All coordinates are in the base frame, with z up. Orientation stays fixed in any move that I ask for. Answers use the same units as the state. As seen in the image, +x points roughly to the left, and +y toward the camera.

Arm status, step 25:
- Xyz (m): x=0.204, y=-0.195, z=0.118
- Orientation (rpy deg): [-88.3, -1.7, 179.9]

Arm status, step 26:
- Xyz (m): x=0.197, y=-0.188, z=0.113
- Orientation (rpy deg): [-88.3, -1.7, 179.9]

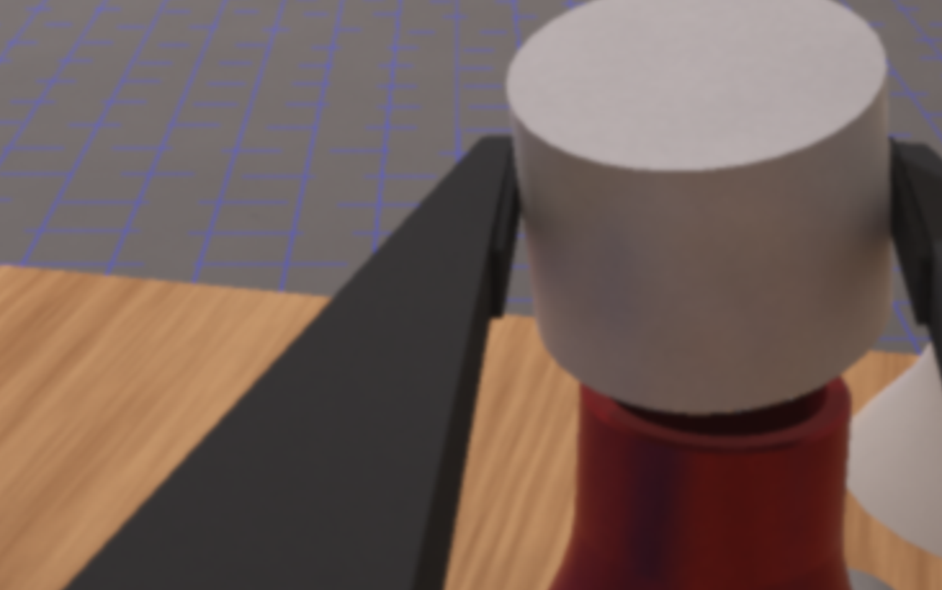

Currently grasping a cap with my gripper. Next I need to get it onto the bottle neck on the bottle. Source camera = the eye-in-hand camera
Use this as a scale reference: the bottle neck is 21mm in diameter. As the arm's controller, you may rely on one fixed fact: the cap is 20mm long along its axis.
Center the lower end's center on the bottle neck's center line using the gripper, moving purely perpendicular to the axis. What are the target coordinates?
x=0.196, y=-0.191, z=0.113
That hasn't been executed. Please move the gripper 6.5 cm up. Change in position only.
x=0.000, y=0.000, z=0.065
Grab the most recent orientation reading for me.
[-88.3, -1.7, 179.9]
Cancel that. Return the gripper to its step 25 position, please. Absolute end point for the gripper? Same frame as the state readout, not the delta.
x=0.204, y=-0.195, z=0.118
